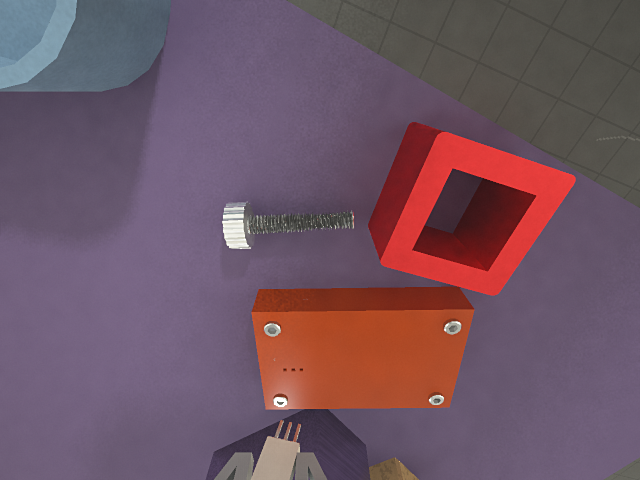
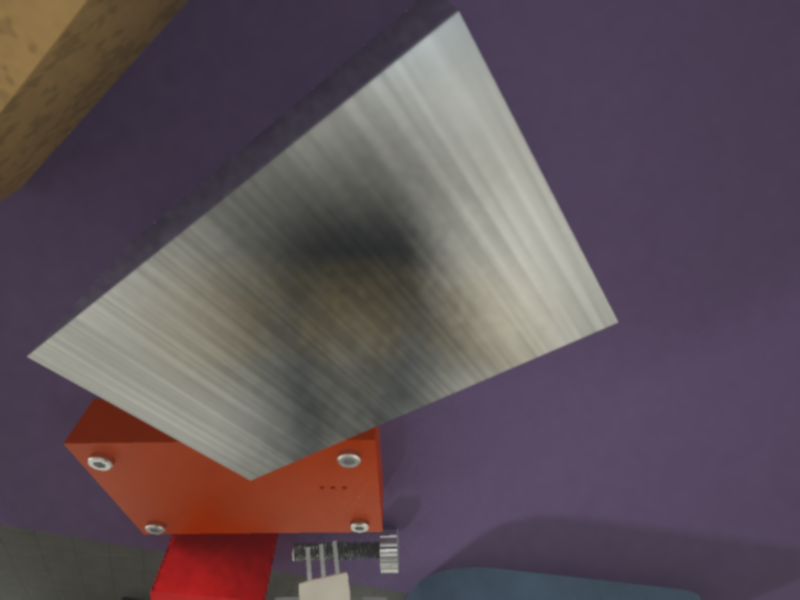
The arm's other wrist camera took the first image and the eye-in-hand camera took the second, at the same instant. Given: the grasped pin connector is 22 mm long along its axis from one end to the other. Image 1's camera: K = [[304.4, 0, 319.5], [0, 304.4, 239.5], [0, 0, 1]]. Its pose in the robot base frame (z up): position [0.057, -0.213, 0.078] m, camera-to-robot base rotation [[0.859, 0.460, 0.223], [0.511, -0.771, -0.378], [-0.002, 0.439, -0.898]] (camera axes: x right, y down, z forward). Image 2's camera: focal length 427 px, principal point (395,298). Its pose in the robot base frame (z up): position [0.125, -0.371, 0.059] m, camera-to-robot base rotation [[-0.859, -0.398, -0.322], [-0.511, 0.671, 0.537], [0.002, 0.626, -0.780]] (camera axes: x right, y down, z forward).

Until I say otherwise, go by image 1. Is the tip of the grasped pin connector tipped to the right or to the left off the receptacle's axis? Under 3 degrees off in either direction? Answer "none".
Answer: Right
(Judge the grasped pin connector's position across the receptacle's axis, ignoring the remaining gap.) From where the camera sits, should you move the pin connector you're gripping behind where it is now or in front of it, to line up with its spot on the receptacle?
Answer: In front
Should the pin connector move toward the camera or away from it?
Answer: toward
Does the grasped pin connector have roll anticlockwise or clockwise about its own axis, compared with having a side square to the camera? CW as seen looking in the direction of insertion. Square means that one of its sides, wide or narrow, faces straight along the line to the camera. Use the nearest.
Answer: Anticlockwise
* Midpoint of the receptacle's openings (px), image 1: (293,369)
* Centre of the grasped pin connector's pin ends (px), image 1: (290,423)
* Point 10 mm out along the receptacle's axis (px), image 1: (290,399)
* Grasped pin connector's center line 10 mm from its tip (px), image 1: (278,459)
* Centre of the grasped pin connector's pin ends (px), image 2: (321,544)
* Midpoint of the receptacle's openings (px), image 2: (332,488)
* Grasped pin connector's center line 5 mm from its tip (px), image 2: (323,574)
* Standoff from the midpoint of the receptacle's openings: 14 mm
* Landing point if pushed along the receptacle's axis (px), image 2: (329,476)
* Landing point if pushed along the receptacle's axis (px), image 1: (294,380)
